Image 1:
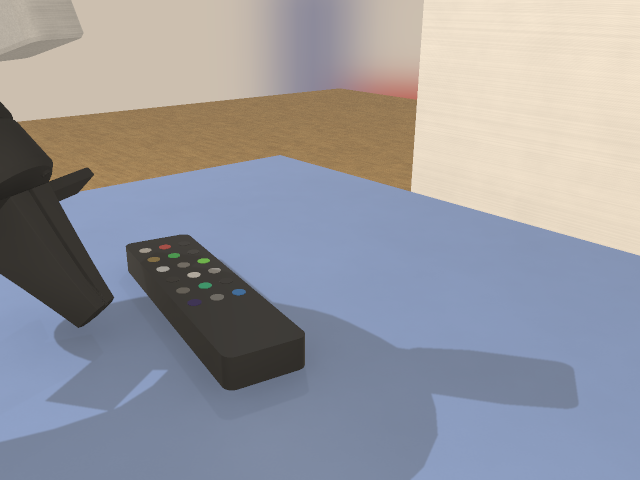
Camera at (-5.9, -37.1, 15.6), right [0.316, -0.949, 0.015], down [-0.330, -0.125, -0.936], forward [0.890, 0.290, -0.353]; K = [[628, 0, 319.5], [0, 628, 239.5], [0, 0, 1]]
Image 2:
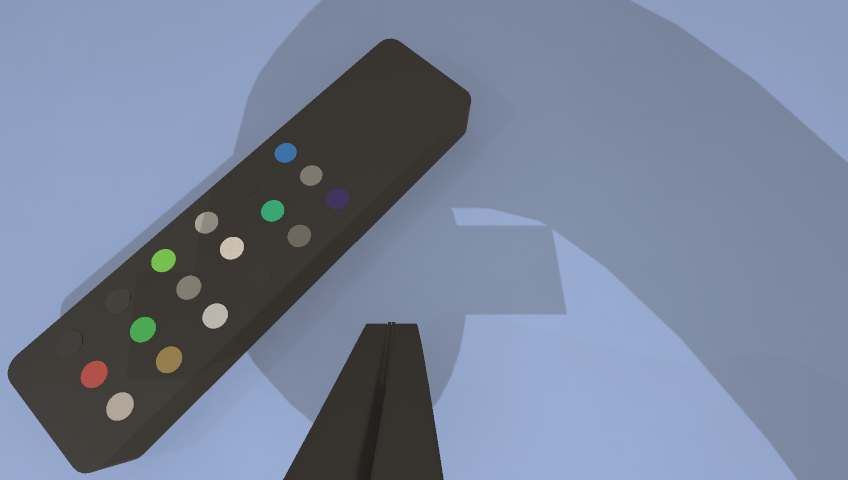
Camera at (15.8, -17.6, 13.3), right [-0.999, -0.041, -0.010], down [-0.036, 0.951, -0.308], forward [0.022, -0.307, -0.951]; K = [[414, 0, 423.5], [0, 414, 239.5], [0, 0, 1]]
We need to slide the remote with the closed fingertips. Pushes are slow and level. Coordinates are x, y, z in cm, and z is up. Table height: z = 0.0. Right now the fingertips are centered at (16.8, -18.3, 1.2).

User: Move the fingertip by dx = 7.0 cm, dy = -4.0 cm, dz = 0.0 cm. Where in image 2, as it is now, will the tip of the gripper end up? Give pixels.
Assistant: (180, 208)

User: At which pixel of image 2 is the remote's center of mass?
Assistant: (272, 229)

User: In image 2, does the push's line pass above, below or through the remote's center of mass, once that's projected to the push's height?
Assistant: Below it

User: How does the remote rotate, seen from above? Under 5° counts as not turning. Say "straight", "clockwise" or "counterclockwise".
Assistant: clockwise

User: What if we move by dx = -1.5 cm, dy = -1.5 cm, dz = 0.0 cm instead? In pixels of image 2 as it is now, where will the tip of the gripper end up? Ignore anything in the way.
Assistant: (447, 296)
